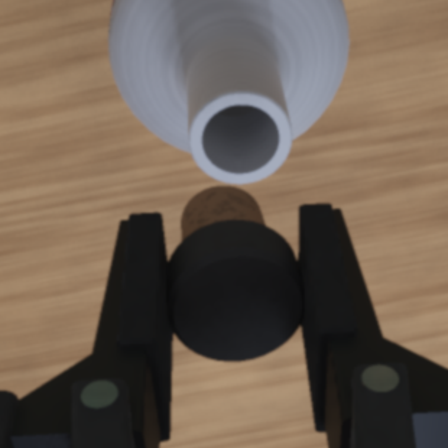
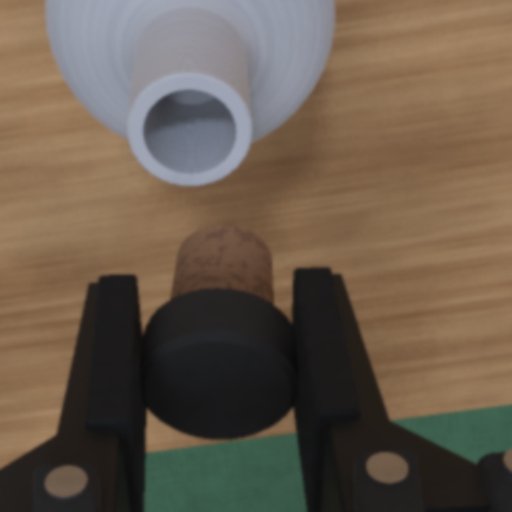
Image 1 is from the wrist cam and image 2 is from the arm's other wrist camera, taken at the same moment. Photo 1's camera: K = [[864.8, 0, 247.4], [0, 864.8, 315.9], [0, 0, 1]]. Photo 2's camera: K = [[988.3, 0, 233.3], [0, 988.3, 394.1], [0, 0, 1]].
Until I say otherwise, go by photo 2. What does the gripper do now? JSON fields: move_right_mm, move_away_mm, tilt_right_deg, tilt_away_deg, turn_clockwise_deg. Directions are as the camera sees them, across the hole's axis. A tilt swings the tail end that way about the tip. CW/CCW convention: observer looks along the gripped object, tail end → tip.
{"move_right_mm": -5.5, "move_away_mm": -3.0, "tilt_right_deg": 3, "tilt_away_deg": -4, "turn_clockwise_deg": 0}
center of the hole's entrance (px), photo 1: x=240, y=140
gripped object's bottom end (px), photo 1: x=221, y=221
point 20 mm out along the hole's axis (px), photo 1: x=246, y=190
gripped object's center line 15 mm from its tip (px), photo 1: x=230, y=267
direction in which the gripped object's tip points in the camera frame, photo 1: [-0.12, -0.59, 0.80]
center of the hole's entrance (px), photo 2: x=189, y=132
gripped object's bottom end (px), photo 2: x=224, y=262
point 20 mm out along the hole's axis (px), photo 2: x=189, y=194
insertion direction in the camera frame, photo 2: [-0.03, -0.69, 0.72]
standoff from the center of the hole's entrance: 34.5 mm
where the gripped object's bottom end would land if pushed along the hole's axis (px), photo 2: x=220, y=147
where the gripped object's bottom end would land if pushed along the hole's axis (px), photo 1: x=214, y=128
